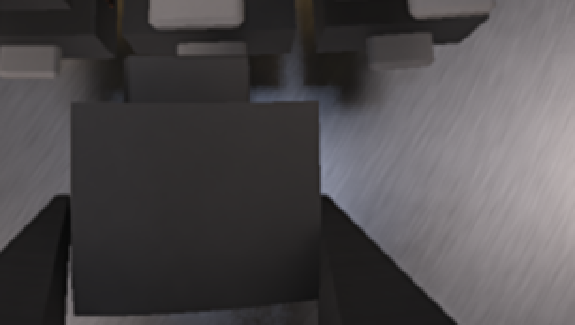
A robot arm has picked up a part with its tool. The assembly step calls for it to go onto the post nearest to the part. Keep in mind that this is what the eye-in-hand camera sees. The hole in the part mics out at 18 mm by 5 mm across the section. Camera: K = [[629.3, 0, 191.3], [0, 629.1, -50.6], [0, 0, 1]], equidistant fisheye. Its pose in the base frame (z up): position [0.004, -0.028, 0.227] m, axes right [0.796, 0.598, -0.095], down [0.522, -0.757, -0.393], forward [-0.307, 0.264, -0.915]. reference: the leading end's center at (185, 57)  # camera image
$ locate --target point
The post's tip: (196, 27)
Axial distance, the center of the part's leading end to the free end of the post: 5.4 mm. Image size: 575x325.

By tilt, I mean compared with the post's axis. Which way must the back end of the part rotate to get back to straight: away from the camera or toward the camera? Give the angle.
Toward the camera, 8°
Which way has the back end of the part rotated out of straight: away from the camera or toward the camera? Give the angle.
Away from the camera, 8°
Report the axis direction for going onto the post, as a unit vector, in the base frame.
[-0.60, 0.80, 0.00]
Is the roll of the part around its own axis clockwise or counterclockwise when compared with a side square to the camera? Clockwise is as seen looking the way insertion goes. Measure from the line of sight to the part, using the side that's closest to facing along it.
Clockwise
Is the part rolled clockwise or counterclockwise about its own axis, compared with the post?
Clockwise
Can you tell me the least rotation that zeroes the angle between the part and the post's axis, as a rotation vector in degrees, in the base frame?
[-6, -5, 0]
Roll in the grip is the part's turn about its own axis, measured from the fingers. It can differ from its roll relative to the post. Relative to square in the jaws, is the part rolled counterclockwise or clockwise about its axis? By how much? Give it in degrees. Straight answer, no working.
Clockwise, 12 deg
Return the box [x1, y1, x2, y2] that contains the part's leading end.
[123, 54, 250, 60]
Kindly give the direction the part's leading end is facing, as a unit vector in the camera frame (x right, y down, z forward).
[-0.01, -0.96, 0.26]
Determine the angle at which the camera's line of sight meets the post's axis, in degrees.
74 deg
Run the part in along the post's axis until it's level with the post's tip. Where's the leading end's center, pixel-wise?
(185, 29)
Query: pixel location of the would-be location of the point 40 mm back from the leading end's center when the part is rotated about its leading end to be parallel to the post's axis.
(186, 277)
